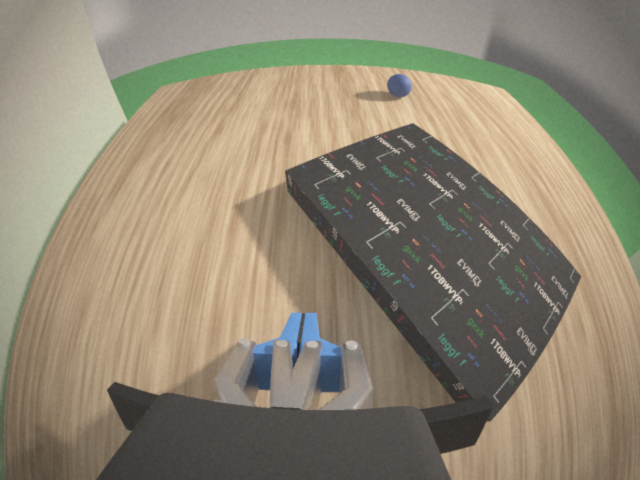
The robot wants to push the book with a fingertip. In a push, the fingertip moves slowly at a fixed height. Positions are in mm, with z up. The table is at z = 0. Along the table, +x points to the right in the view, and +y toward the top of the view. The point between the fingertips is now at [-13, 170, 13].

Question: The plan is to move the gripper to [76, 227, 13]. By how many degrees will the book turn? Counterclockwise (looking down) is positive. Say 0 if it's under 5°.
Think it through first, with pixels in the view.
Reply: The push goes from [304, 329] to [440, 239].
In the view, it goes mostly right.
The center of mass is at [446, 232].
The push's line passes through the center of mass.
Pushing right, through the center of mass, slides it with almost no turn.
Answer: 0
